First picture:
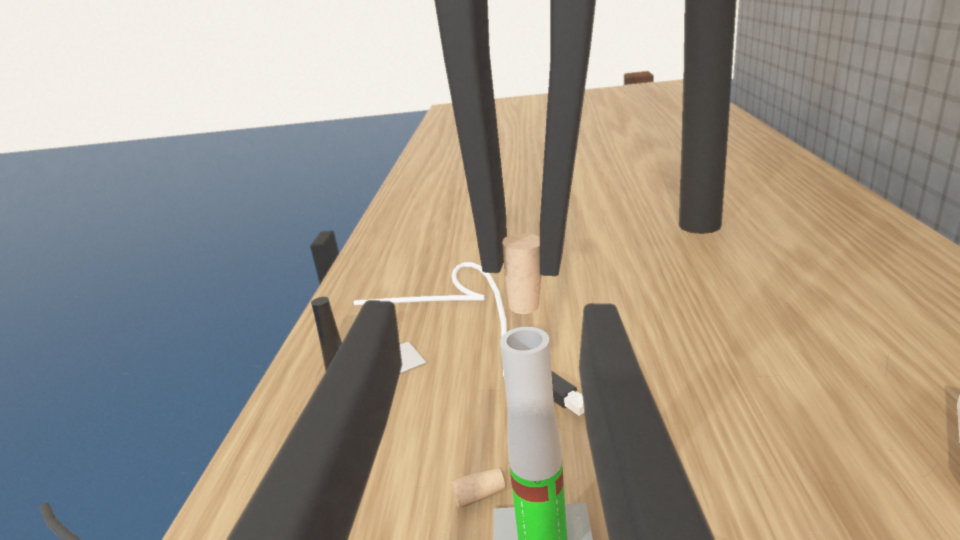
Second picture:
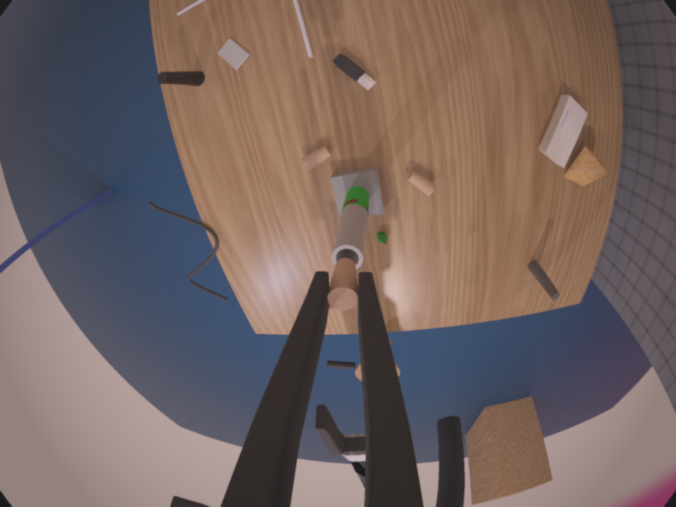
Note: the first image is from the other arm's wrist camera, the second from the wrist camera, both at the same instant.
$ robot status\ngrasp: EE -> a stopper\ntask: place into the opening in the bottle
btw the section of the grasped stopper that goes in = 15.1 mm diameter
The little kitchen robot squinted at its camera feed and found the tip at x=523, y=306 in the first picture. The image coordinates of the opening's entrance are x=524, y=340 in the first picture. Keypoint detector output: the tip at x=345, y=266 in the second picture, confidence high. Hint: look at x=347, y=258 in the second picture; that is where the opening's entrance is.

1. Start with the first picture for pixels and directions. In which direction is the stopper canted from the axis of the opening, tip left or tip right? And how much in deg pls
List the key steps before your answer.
Tip at x=523, y=306
30 mm back along its center line: x=522, y=241
If it were straight, that would be at x=518, y=241
The difference has a component of 4.3 px right
At about 2.51 px/mm, that's 4.3 / 2.51 = 1.7 mm
Its rear end leans asin(1.7 / 30) = 3° that way, so its tip points left
Final answer: Left, 3°

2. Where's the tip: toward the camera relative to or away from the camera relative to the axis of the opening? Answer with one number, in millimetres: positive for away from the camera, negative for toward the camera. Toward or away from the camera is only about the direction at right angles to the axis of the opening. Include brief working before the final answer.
The first picture: tip at x=523, y=306, opening at x=524, y=340
The second picture: tip at x=345, y=266, opening at x=347, y=258
Let g be the gap along the axis, d the offset away from the first picture's camera, and s the offset to the right in the first picture
s ≈ 1.0 mm
In the first picture it looks 14.1 mm out along the axis: 0.83 g + 0.55 d = 14.1
In the second picture it looks 5.0 mm out along the axis: 0.55 g - 0.79 d - 0.28 s = 5.0
Solving: g = 14.7 mm, d = 3.5 mm
Final answer: +3.5
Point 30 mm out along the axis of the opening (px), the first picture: x=518, y=278
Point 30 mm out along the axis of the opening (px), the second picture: x=342, y=287
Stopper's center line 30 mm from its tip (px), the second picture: x=342, y=299
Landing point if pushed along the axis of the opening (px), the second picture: x=347, y=254
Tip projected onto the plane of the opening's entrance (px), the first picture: x=526, y=335
